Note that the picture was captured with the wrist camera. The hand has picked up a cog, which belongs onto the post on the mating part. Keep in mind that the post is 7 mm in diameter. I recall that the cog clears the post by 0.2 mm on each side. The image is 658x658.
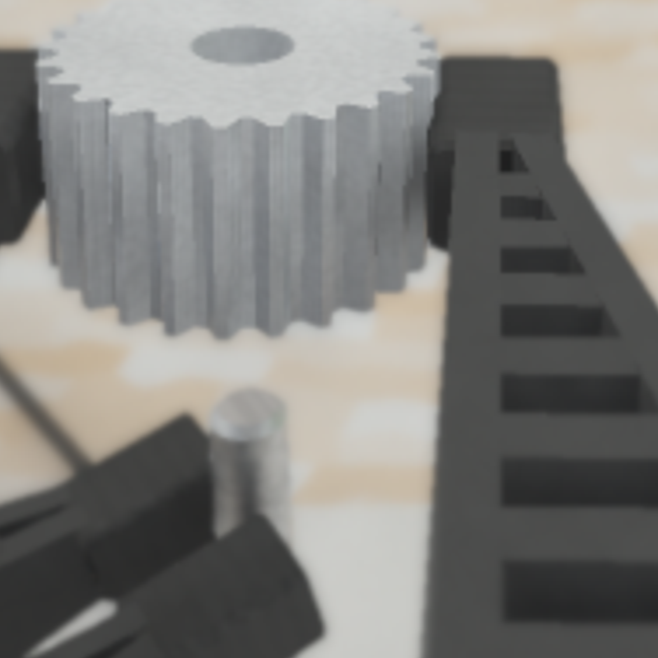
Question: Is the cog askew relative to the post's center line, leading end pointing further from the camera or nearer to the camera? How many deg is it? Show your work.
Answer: If it were straight, the cog would be seen about 58° from end-on
It's seen about 61° from end-on
Its rear end leans 61 - 58 = 3° further from the camera, so its leading end points nearer to the camera
=> Nearer, 3°

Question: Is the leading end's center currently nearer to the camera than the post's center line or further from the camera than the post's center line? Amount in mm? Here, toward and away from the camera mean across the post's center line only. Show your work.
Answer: Leading end at (245, 237), post at (247, 405)
Gap along the axis ≈ 23.8 mm
Pushed straight on, it lands at (259, 487)
Its miss has a component of 82.8 px nearer to the camera
Scale that way ≈ 7.84 px/mm
Offset = 82.8 / 7.84 = 10.6 mm
=> Nearer, 10.6 mm
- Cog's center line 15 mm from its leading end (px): (243, 51)
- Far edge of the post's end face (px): (246, 387)
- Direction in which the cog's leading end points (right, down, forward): [-0.05, 0.94, 0.34]
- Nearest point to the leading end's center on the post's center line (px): (233, 168)
